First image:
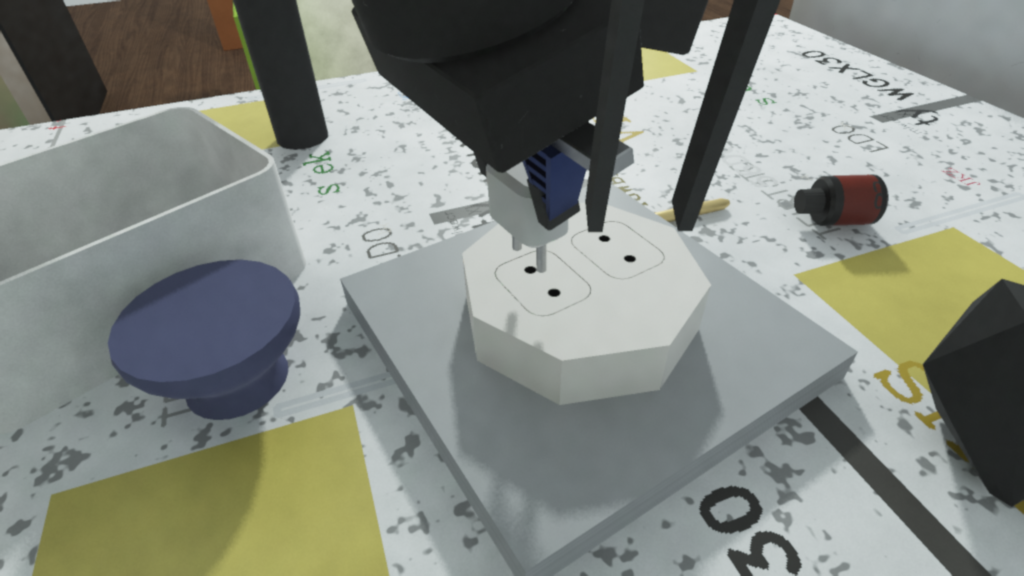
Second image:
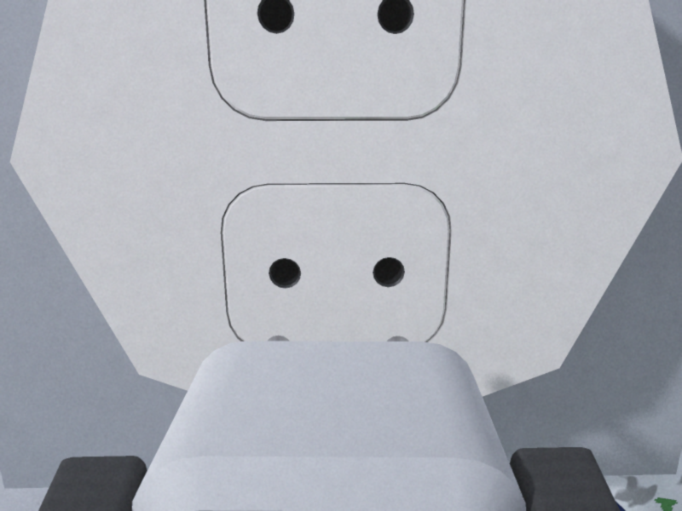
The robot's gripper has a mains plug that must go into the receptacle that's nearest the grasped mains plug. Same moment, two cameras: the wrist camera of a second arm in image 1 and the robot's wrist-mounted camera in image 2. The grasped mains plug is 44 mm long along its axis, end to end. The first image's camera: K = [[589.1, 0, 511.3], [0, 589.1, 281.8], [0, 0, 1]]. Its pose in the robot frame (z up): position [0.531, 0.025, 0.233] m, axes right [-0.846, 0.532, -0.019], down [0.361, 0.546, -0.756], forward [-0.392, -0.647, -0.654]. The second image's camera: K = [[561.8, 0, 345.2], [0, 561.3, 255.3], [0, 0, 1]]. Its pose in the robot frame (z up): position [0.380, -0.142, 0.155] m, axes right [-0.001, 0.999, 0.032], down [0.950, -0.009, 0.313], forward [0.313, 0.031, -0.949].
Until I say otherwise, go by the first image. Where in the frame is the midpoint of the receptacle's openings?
[542, 281]
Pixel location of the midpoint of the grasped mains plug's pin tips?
[529, 259]
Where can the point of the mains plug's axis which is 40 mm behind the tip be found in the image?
[526, 177]
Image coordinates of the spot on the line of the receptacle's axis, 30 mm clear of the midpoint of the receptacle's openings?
[543, 226]
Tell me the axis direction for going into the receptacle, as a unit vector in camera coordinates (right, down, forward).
[0.02, 0.76, 0.65]
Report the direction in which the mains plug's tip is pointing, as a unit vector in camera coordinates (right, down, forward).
[0.04, 0.78, 0.63]
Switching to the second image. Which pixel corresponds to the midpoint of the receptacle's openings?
[337, 272]
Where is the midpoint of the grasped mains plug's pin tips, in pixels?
[338, 346]
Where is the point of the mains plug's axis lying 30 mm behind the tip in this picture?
[332, 473]
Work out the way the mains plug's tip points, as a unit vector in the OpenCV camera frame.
[0.01, -0.31, 0.95]
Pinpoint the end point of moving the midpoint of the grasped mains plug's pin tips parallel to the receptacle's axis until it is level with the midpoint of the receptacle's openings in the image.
[336, 307]
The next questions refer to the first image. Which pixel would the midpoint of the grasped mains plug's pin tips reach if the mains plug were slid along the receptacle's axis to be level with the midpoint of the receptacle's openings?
[529, 286]
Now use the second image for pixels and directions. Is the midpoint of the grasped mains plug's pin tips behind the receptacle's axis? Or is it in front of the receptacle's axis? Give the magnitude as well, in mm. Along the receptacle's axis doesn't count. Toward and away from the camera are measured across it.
Behind, 7 mm
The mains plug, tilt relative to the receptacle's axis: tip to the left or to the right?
Right
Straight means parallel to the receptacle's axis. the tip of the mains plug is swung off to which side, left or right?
right
